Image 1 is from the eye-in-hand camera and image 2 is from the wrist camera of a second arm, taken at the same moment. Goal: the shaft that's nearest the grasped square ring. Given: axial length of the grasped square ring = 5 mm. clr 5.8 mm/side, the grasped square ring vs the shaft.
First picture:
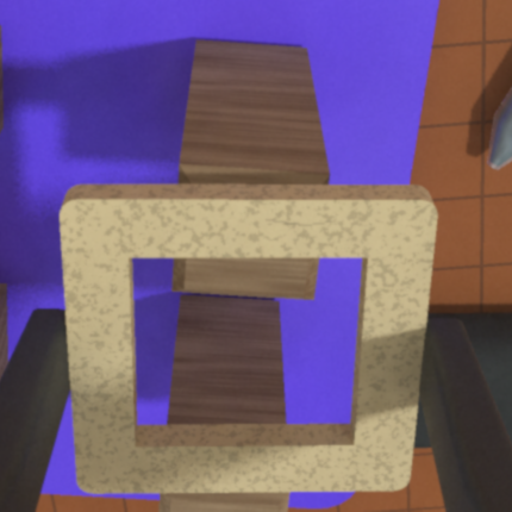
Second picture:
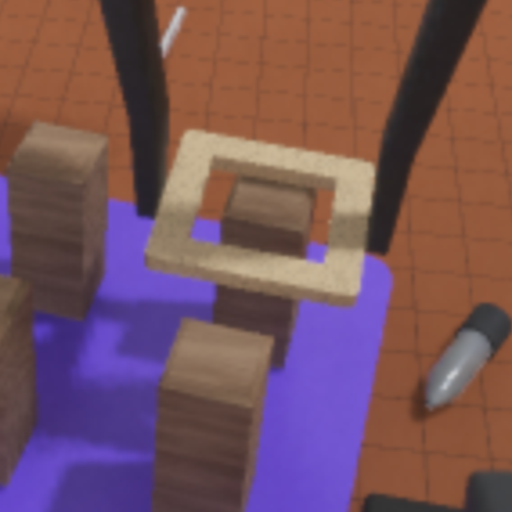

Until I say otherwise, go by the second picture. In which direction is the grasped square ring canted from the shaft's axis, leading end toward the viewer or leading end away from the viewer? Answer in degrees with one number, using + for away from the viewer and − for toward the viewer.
-1
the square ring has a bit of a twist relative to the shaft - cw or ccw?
ccw
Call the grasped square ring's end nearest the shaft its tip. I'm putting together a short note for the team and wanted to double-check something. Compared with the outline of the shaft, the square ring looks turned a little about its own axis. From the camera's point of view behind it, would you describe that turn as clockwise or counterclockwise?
Counterclockwise
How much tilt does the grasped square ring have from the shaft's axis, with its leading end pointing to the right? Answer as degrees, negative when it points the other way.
-1
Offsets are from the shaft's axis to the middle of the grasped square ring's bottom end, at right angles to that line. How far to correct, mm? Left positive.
-1.2 mm
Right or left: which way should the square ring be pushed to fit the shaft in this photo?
It should be pushed to the right.
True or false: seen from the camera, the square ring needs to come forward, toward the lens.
False
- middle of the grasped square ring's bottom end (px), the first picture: (246,335)
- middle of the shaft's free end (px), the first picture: (248,241)
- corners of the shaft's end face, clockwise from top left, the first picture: (191,183), (316,191), (303,296), (184,288)
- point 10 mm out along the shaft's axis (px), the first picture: (249,279)
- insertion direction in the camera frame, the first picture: [-0.01, -0.37, 0.93]
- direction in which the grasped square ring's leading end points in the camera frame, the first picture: [-0.03, -0.36, 0.93]
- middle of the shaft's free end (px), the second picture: (271,191)
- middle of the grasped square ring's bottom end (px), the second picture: (263,220)
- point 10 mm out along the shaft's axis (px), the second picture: (275,163)
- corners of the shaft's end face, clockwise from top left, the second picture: (246,164), (311,177), (298,220), (230,206)
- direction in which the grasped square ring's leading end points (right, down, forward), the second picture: [-0.07, 0.78, 0.62]
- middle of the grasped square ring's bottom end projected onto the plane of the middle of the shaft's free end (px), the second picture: (262,228)
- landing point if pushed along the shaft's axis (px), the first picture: (246,325)
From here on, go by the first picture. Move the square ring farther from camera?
No
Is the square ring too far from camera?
Yes
